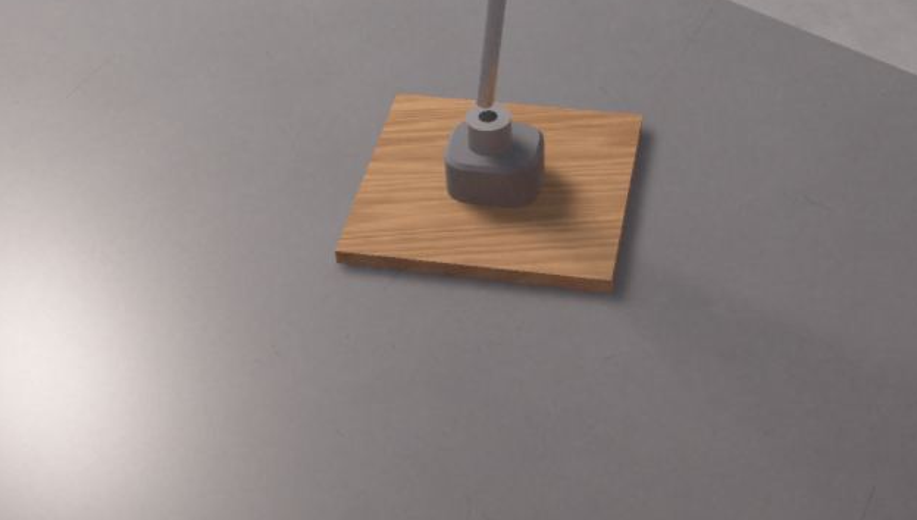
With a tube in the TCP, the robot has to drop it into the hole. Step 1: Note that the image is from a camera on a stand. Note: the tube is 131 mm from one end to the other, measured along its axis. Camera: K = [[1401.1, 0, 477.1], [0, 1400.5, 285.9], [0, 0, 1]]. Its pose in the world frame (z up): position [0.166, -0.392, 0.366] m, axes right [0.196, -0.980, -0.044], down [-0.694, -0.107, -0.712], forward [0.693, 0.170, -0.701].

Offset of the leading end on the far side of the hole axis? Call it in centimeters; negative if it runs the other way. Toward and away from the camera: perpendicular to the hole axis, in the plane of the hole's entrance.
-0.23
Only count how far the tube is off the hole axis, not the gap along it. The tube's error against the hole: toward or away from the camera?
Toward
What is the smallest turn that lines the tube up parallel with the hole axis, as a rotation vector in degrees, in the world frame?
[-8, 3, 0]
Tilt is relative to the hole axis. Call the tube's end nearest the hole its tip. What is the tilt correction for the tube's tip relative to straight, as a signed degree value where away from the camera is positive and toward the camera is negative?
-5°
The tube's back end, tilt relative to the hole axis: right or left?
Right
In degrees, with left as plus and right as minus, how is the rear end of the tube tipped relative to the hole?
-7°
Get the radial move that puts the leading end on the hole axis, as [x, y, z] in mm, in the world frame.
[2.5, -0.4, 0.0]
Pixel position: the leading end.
(484, 102)
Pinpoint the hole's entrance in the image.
(488, 116)
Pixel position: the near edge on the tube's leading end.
(485, 108)
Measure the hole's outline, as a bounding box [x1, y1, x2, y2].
[478, 110, 498, 122]
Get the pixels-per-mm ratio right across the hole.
2.6
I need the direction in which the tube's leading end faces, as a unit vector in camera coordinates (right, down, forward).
[-0.08, 0.65, 0.76]
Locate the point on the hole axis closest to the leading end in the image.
(487, 98)
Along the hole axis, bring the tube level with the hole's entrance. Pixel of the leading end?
(485, 120)
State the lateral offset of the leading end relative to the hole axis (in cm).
0.25
